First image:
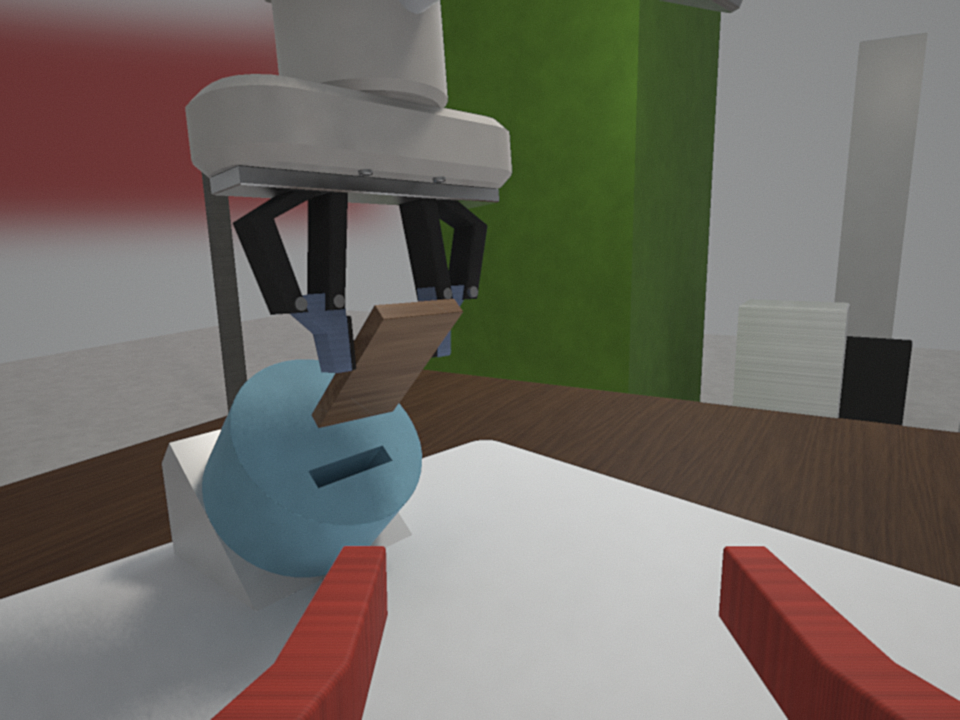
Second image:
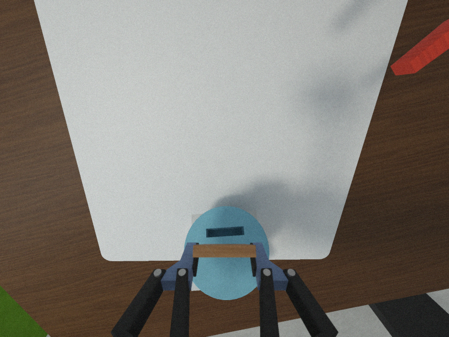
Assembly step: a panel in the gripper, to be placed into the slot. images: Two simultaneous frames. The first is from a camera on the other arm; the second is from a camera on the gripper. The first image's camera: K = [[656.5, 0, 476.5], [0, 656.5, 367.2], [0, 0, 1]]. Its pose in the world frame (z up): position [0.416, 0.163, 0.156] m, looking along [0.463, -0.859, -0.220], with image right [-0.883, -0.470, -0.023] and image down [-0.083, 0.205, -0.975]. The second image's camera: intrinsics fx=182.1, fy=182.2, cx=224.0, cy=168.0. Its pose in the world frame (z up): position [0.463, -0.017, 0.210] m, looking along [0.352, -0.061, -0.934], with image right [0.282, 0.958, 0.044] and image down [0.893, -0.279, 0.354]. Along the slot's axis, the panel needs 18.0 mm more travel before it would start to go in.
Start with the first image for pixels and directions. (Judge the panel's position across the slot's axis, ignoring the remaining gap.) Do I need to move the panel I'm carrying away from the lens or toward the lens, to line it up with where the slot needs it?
I need to move it toward the lens.

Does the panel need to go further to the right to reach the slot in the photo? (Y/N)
Y

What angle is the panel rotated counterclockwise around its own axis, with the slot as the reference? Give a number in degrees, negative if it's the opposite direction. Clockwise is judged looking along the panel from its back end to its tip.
-4
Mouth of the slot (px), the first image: [352, 465]
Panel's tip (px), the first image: [353, 413]
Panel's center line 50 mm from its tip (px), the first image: [403, 336]
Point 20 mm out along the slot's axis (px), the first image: [370, 439]
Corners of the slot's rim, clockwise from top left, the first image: [307, 471], [382, 445], [392, 460], [318, 488]
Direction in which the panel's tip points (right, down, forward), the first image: [-0.49, 0.63, 0.60]
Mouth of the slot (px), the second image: [225, 231]
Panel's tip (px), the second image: [224, 247]
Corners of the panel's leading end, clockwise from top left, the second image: [204, 243], [244, 243], [244, 251], [204, 251]
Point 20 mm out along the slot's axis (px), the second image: [225, 230]
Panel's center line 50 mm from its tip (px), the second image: [224, 250]
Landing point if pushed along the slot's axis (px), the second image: [224, 247]
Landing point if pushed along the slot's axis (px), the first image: [338, 437]
